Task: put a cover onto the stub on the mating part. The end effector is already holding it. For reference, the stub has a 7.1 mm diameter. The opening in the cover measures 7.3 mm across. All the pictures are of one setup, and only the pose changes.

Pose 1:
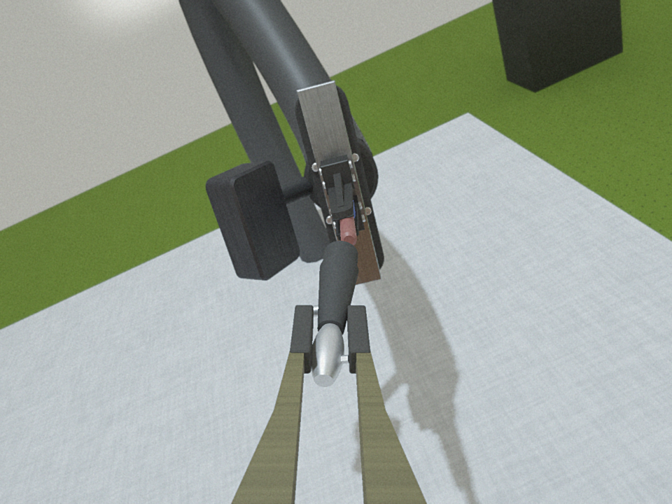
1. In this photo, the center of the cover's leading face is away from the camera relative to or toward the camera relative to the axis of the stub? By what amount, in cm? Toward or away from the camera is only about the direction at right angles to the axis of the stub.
Away, 0.08 cm
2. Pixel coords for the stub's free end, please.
(349, 240)
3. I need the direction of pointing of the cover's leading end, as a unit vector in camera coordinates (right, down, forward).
[0.09, -0.62, 0.78]
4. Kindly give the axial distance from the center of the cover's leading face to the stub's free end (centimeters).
1.36 cm

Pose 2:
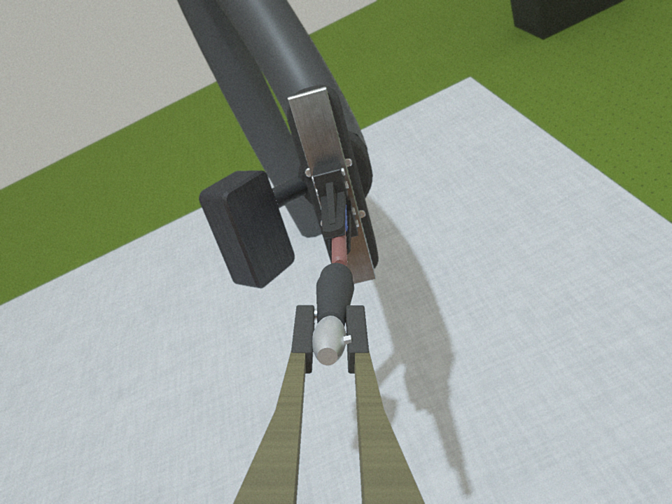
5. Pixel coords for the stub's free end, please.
(339, 264)
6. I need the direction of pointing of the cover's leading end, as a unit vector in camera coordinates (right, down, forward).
[0.04, -0.32, 0.95]
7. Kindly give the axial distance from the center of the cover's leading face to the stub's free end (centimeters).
1.24 cm

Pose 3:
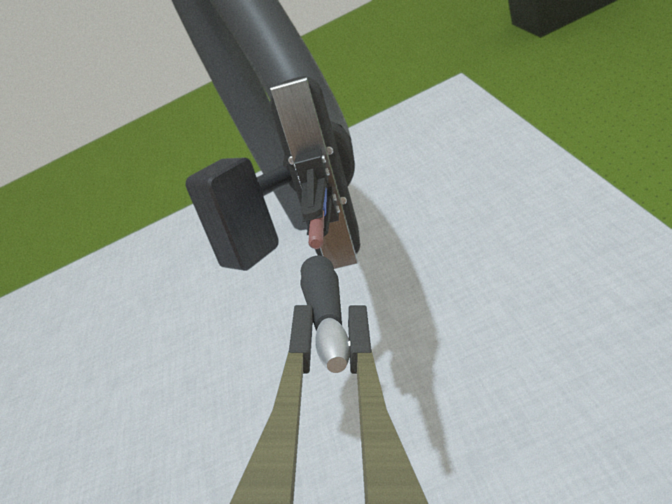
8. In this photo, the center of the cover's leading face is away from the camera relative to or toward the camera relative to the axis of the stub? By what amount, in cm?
Toward, 0.16 cm
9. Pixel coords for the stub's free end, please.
(315, 243)
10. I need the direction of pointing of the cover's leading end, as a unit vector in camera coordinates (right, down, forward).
[-0.14, -0.42, 0.90]
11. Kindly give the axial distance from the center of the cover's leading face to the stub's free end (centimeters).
2.88 cm

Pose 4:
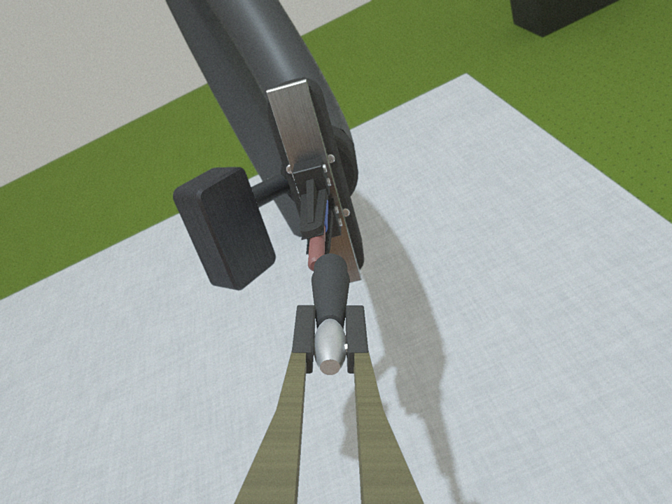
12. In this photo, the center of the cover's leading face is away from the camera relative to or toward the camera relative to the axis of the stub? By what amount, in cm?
Away, 0.05 cm
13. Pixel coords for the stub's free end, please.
(315, 265)
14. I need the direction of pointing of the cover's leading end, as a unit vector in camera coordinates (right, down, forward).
[-0.01, -0.45, 0.89]
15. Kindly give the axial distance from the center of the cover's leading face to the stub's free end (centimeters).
0.06 cm

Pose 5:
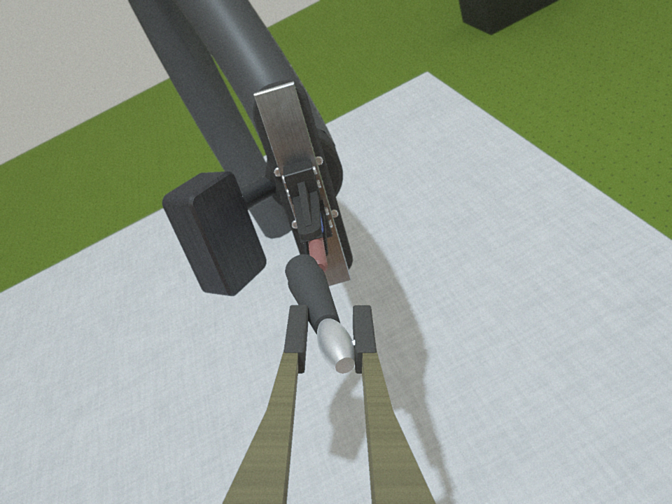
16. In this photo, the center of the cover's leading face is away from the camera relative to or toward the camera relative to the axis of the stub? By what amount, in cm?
Toward, 0.15 cm
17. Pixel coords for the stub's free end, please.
(319, 268)
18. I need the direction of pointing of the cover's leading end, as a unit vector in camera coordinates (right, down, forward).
[-0.28, -0.44, 0.86]
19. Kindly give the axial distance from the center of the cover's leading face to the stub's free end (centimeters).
0.13 cm

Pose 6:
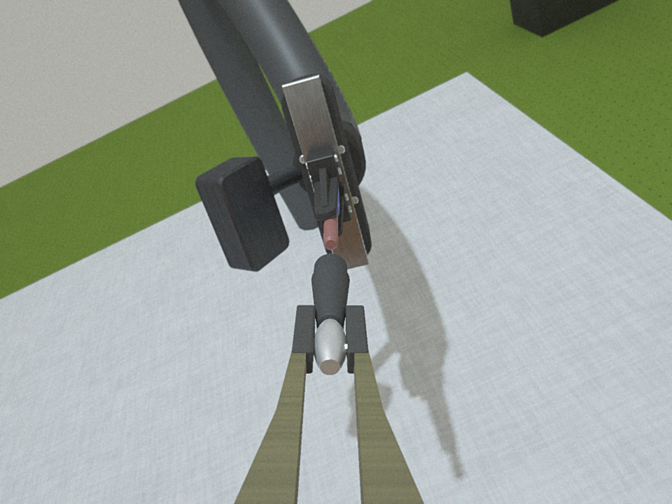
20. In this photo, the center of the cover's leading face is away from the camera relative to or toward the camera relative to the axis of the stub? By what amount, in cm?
0.00 cm
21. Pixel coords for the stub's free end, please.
(330, 244)
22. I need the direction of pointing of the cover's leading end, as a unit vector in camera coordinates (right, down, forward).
[-0.01, -0.45, 0.89]
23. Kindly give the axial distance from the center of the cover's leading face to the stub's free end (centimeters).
2.30 cm

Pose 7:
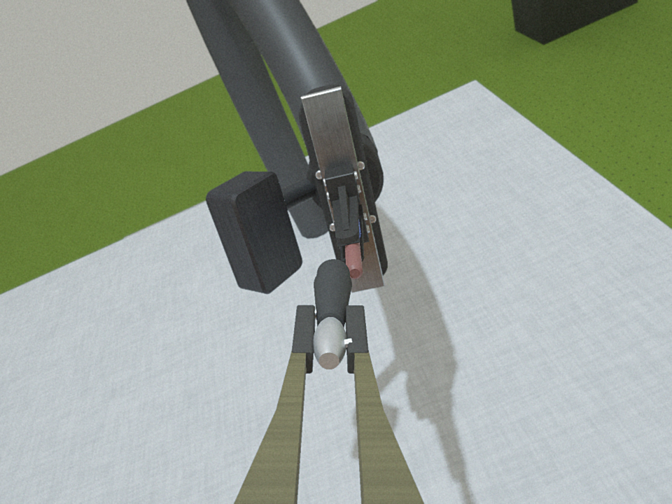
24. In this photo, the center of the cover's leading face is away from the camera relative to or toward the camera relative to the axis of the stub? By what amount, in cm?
Toward, 0.09 cm
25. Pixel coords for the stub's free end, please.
(354, 273)
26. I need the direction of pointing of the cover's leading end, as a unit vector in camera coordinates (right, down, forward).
[0.01, -0.37, 0.93]
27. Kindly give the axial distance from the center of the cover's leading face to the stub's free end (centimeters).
0.14 cm
